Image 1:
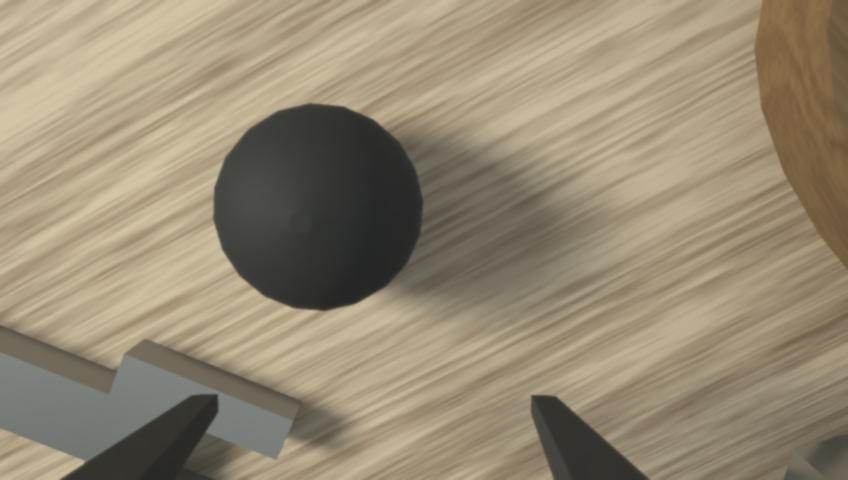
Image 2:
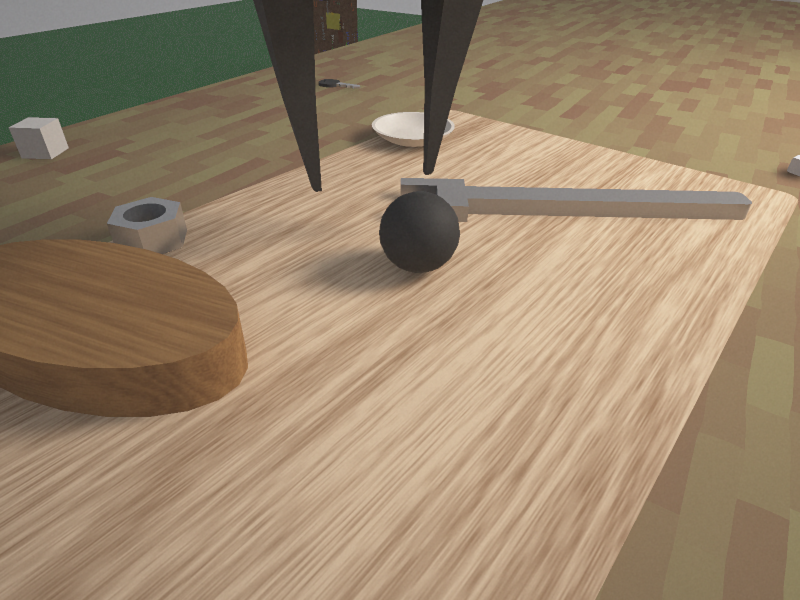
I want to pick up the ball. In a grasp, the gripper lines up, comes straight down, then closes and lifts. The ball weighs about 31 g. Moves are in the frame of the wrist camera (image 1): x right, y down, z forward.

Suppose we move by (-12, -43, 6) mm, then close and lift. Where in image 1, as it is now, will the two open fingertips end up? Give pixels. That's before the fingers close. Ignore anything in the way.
(175, 198) and (473, 200)

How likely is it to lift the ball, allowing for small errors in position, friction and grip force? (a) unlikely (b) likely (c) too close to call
b
